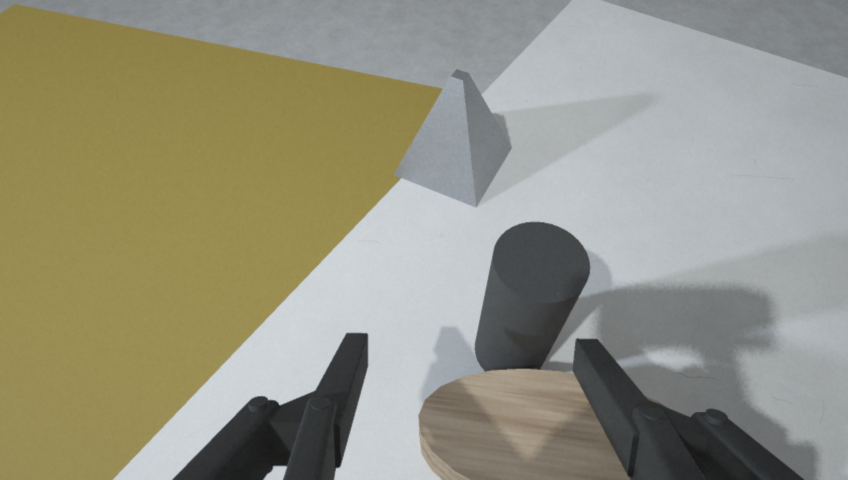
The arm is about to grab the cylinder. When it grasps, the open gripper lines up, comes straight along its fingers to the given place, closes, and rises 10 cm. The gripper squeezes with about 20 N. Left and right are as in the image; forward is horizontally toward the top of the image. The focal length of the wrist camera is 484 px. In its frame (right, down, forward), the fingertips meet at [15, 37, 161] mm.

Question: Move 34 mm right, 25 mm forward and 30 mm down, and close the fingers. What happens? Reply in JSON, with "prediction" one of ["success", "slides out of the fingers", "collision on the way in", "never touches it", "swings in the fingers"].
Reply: {"prediction": "success"}

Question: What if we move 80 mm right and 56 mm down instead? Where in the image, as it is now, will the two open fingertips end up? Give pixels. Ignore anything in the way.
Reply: [567, 400] and [729, 405]

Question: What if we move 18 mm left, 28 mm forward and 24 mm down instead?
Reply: [335, 307] and [502, 311]

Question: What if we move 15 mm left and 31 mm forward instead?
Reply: [334, 269] and [518, 274]

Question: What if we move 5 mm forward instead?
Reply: [369, 335] and [571, 340]

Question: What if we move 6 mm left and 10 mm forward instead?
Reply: [353, 323] and [551, 328]

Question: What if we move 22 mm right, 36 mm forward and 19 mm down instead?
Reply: [433, 283] and [600, 287]
